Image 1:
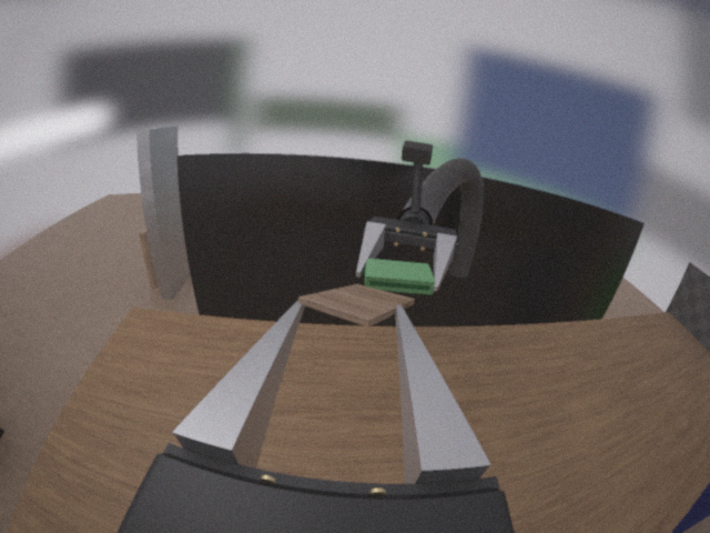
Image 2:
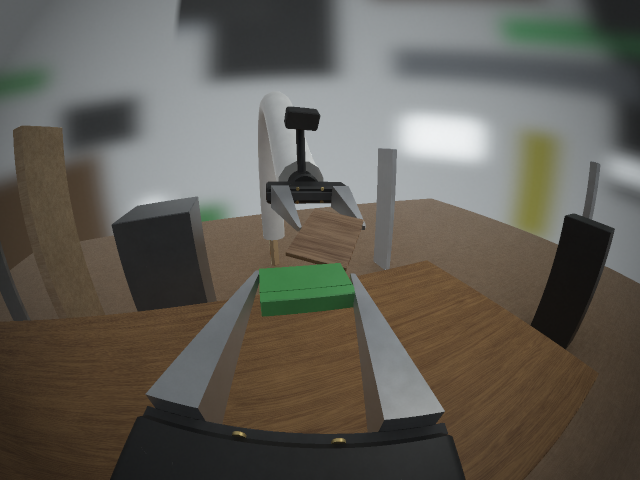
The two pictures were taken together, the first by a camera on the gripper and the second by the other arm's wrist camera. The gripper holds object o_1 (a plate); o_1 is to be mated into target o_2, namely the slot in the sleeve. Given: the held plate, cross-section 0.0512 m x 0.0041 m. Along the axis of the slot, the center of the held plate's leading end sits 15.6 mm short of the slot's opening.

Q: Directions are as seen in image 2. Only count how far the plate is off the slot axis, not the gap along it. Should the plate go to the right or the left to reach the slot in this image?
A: The left

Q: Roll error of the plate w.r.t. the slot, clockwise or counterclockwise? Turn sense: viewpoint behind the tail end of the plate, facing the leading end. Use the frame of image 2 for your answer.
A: counterclockwise

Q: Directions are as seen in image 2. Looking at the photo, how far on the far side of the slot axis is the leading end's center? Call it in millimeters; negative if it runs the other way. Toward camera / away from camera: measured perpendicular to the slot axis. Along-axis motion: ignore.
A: 4.6

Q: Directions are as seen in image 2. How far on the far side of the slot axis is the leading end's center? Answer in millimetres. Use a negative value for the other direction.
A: 4.6

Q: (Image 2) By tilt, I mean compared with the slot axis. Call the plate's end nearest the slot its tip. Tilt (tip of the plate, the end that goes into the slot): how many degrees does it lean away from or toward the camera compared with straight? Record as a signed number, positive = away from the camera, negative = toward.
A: 6°

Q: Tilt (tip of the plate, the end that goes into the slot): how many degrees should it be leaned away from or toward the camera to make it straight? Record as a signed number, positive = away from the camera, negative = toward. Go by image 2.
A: -6°

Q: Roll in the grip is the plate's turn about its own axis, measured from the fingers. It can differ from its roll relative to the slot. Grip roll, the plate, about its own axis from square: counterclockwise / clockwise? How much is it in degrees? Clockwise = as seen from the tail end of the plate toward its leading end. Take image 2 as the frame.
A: clockwise, 5 degrees

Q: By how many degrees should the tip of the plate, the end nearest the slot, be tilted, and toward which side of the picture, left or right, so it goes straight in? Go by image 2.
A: 33° to the right

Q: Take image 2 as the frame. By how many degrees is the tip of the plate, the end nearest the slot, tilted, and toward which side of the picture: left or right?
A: 33° to the left
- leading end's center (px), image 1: (384, 293)
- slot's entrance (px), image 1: (400, 285)
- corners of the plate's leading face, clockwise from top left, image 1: (356, 284), (414, 298), (413, 304), (356, 289)
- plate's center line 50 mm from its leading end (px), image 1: (349, 305)
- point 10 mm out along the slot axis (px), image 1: (401, 291)
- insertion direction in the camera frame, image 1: [0.06, -0.40, 0.91]
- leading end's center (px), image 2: (315, 262)
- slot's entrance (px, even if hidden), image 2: (300, 273)
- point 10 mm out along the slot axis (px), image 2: (298, 266)
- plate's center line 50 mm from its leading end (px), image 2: (332, 227)
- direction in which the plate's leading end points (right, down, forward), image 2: [-0.32, 0.59, -0.74]
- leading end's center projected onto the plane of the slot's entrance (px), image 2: (319, 272)
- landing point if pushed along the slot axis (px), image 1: (383, 284)

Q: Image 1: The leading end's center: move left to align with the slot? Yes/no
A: no

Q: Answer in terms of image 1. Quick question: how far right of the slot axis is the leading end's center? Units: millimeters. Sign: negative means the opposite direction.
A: -13.7

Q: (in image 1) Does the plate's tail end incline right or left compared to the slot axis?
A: left
